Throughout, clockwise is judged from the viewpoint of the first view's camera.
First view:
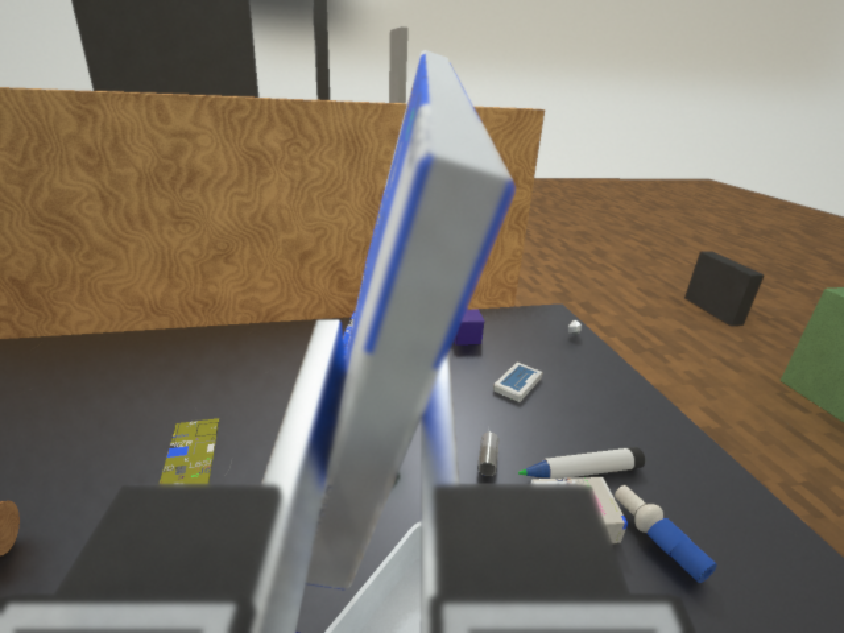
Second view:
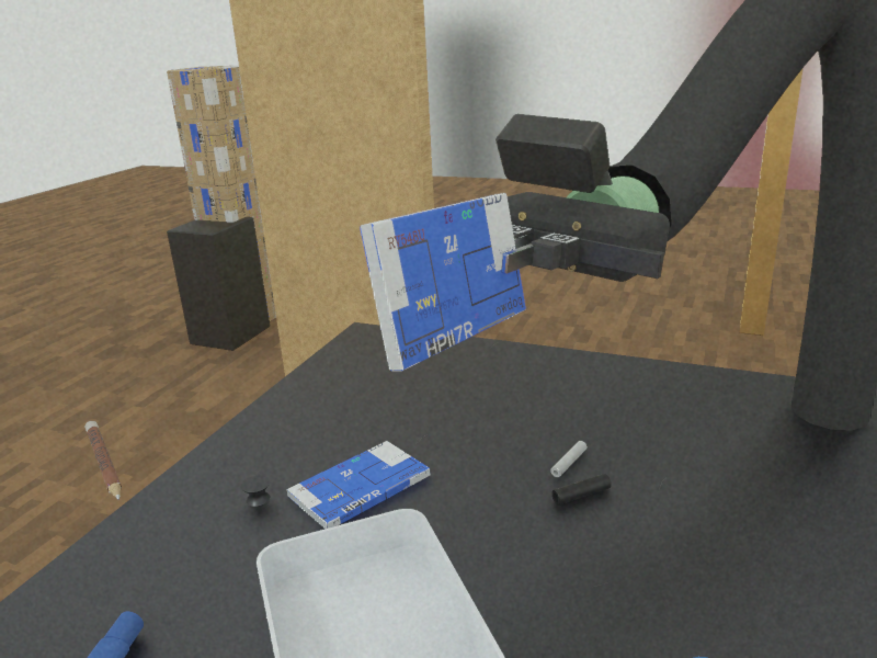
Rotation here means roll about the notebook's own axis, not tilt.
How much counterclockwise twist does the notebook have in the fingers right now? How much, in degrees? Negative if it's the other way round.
-16.8
